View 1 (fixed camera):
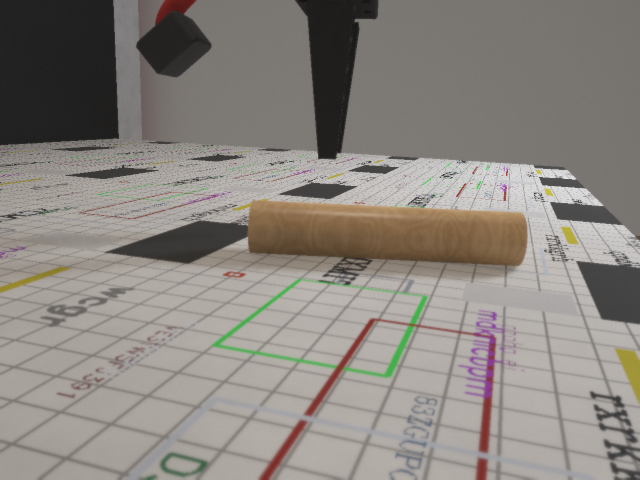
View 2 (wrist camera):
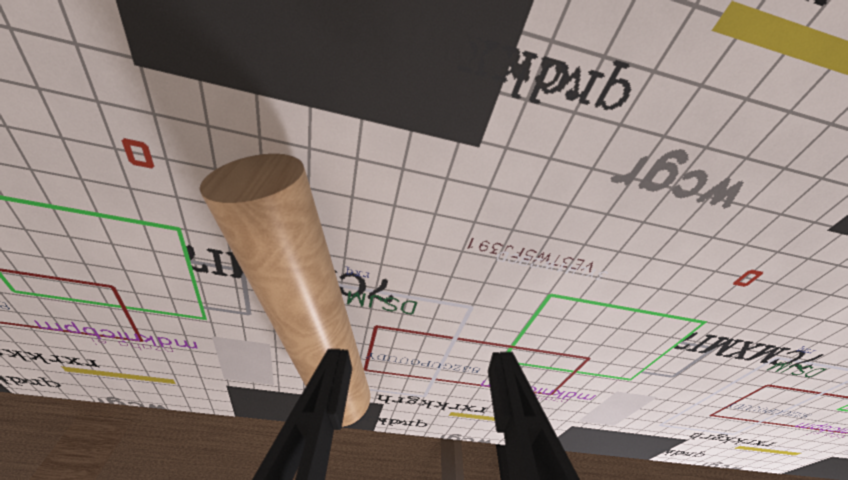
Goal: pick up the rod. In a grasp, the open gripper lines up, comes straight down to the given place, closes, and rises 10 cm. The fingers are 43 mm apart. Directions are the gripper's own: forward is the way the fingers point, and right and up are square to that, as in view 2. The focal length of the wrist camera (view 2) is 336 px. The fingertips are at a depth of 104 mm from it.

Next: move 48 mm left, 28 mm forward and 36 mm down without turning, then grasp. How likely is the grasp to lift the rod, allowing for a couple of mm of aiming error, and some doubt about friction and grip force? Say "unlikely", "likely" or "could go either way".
unlikely

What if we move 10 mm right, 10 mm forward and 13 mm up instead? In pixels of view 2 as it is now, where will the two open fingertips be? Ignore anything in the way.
[384, 307] and [523, 310]

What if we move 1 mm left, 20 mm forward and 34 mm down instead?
[367, 359] and [469, 360]

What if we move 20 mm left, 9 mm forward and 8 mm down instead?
[301, 344] and [425, 346]

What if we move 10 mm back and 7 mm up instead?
[340, 377] and [496, 380]

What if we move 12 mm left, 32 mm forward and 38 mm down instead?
[346, 338] and [440, 340]

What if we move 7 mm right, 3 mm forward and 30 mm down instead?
[380, 394] and [495, 397]
